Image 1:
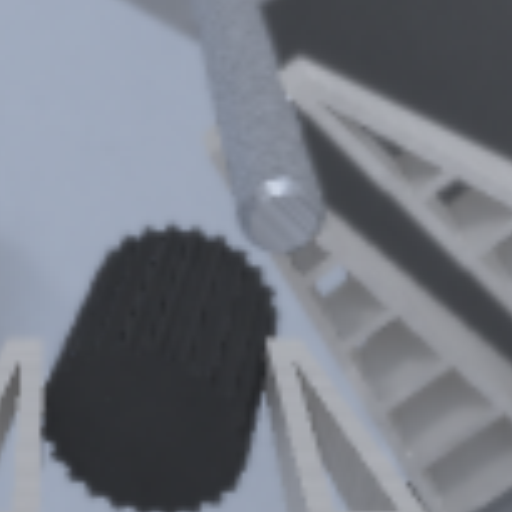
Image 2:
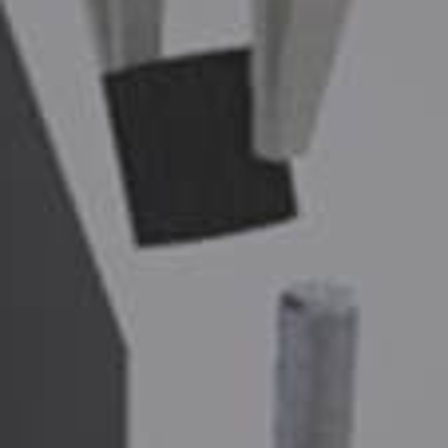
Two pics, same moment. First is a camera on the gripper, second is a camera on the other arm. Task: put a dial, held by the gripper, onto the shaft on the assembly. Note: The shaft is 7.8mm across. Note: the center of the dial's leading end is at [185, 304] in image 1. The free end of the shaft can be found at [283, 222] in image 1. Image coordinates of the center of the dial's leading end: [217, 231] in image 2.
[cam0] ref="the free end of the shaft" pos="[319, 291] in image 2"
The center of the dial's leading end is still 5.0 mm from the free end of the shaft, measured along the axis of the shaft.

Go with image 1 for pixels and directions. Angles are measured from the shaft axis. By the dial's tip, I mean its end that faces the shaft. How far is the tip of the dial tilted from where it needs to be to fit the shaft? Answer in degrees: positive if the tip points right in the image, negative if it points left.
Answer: +16°
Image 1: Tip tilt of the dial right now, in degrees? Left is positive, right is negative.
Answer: -16°
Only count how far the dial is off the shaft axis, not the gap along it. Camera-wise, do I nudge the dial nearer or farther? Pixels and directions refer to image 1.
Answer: nearer
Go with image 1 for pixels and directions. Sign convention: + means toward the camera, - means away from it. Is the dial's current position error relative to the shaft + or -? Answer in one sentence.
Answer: The error is -.
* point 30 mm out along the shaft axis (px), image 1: [350, 468]
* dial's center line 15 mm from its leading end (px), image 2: [187, 77]
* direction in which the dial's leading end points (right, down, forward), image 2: [0.18, 0.98, 0.11]
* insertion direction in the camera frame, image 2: [-0.03, 0.95, 0.30]
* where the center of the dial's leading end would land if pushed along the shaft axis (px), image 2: [216, 280]
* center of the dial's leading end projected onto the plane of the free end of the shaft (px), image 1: [180, 270]
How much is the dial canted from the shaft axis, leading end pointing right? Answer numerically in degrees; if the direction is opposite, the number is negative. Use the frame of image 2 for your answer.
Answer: 12
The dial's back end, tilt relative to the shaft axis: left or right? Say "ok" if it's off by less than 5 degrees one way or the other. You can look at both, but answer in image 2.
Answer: left
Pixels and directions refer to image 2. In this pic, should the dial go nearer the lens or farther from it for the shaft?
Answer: Nearer
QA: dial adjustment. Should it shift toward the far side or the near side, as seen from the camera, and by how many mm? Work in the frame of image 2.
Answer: Near side, 2.2 mm
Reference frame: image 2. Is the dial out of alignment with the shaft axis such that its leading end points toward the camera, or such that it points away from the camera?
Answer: toward
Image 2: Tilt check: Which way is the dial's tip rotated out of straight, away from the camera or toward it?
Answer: The tip is rotated 11° toward the camera.
